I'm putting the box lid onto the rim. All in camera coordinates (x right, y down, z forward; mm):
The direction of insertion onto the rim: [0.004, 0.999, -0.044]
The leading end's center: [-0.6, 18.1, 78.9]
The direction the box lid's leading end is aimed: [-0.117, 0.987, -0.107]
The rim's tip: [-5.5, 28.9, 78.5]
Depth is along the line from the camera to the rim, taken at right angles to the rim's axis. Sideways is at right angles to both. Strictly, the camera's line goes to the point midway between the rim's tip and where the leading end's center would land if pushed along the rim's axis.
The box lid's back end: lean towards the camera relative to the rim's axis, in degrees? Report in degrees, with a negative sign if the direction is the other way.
-3.4
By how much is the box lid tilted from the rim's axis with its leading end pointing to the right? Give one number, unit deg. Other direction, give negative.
-7.1
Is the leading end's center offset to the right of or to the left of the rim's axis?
Right
